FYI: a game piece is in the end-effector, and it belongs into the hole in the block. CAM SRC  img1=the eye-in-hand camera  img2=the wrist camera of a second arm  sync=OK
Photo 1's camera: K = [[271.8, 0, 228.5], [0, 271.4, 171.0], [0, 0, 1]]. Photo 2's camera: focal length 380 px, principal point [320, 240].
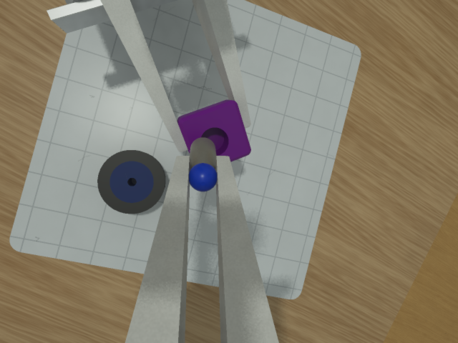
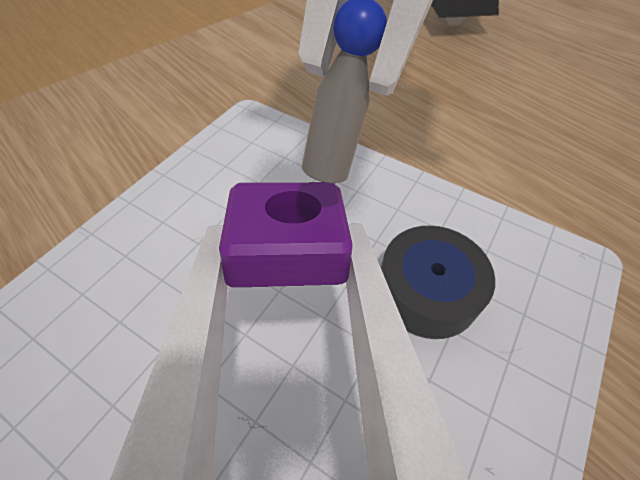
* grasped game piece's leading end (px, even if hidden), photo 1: [203, 149]
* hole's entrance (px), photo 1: [214, 142]
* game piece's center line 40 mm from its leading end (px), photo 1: [203, 177]
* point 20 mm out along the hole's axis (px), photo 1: [221, 148]
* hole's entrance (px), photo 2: [293, 206]
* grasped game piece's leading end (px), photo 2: [324, 172]
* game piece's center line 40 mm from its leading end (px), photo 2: [359, 29]
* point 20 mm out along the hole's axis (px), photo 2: [293, 151]
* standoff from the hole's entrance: 14 mm
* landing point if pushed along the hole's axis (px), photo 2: [322, 208]
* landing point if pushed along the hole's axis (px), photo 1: [199, 144]
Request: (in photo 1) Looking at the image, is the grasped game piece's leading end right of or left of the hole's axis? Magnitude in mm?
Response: left, 10 mm
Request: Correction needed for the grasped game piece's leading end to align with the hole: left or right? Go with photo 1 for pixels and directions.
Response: right
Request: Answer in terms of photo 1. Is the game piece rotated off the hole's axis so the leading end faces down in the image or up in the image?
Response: up
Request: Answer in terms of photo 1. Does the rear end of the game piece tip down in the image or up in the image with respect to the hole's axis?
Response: down
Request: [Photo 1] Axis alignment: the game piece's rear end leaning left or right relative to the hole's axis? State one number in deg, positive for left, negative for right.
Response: 8.6
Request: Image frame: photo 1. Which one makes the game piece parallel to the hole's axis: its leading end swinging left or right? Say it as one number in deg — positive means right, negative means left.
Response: -8.6
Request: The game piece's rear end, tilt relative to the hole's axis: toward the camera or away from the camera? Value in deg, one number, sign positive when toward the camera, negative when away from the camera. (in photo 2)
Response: -4.8
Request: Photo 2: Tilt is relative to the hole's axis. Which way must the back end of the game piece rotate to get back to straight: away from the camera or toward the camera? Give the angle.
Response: Toward the camera, 4.8°
